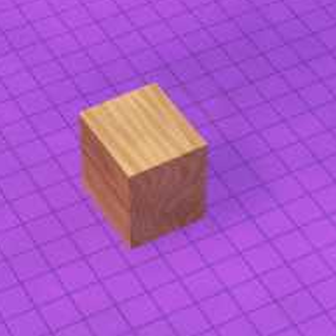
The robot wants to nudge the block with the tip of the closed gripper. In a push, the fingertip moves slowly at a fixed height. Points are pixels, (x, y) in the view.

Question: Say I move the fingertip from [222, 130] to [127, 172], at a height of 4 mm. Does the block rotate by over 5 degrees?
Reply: Yes.
